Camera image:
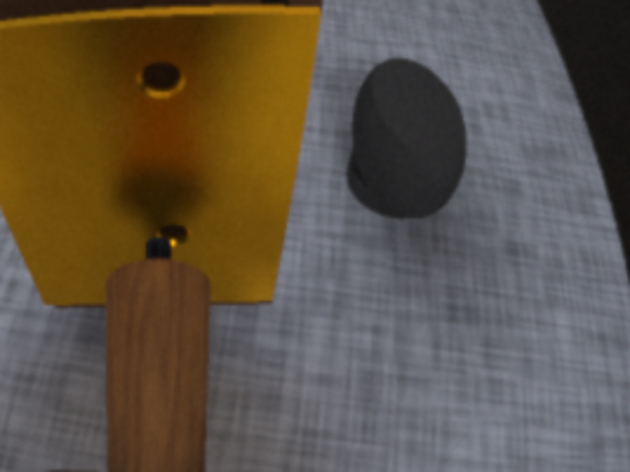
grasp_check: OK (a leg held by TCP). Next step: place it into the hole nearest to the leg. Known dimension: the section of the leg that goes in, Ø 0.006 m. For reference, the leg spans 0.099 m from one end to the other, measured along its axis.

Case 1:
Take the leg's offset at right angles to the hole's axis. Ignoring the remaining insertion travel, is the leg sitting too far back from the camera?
Yes.

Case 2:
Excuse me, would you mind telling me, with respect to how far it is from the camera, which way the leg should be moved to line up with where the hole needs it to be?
Nearer the camera

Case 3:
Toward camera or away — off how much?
1.9 mm away from the camera.

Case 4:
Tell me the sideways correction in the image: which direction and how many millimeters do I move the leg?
Right, 3.3 mm

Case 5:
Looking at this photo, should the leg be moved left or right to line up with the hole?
It should be moved right.

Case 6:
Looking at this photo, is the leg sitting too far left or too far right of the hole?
It's sitting too far left.
